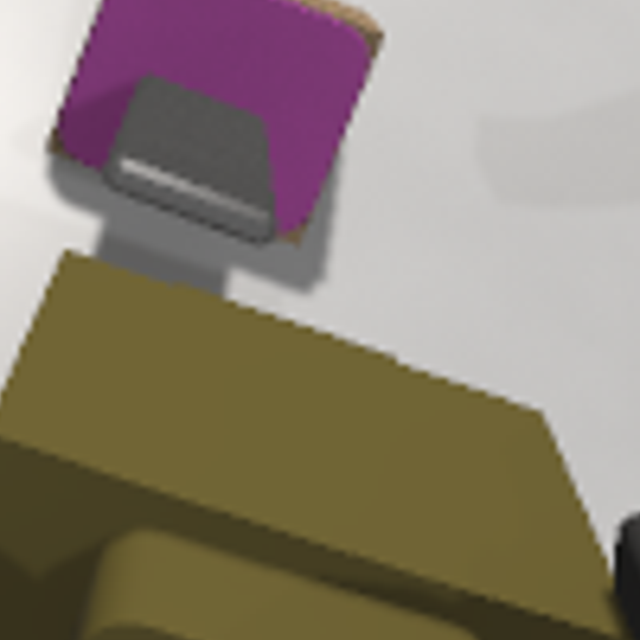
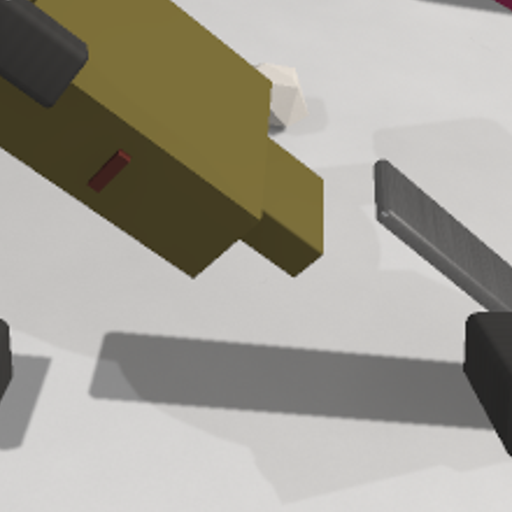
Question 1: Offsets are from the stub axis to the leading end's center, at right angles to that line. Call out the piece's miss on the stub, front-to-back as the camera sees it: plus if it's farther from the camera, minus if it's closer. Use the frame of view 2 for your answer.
-6.5 mm

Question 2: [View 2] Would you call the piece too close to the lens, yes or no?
Yes

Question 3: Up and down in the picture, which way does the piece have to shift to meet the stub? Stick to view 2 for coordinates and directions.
Up

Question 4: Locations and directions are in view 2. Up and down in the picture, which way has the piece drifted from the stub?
Down

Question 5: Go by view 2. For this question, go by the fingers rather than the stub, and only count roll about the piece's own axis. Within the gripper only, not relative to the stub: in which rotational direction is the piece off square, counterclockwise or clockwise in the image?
Clockwise

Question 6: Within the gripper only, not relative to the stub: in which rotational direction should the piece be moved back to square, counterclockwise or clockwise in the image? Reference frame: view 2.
Counterclockwise
